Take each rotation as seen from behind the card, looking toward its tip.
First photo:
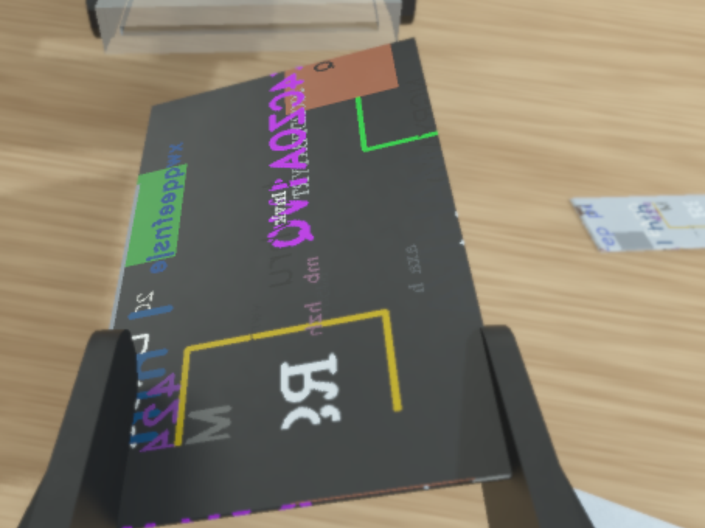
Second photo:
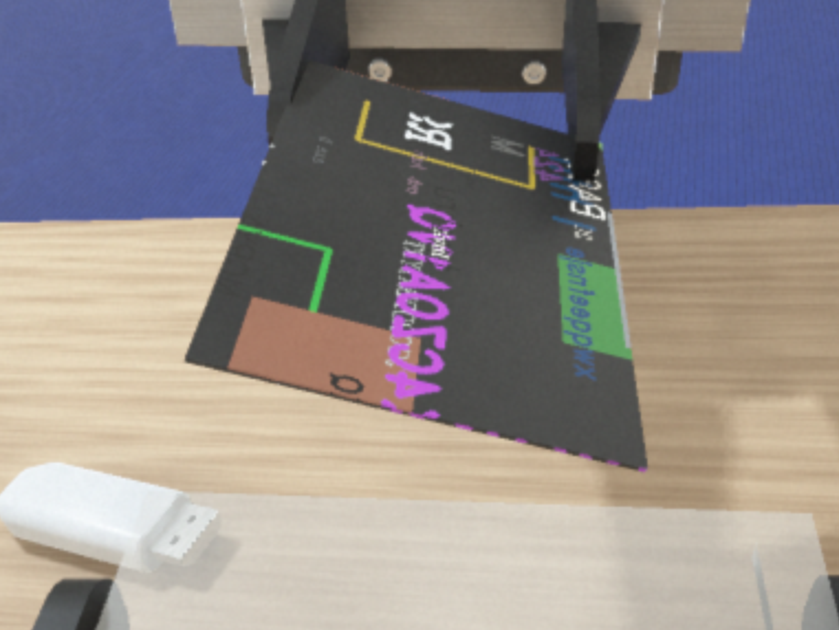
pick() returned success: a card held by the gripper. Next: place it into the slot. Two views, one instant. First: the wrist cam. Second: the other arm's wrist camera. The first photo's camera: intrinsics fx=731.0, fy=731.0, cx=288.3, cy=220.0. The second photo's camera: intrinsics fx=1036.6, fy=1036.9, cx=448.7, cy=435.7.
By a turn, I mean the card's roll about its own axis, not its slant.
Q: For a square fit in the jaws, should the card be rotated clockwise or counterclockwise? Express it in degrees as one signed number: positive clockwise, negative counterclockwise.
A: 16

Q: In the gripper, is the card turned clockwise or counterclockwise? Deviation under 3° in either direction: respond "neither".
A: counterclockwise
